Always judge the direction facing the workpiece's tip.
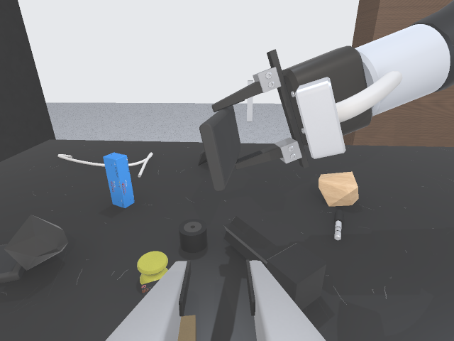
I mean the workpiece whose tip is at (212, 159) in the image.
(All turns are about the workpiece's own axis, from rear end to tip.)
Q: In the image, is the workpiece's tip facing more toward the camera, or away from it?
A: Toward

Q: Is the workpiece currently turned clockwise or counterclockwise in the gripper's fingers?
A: Clockwise

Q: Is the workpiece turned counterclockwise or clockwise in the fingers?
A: Clockwise
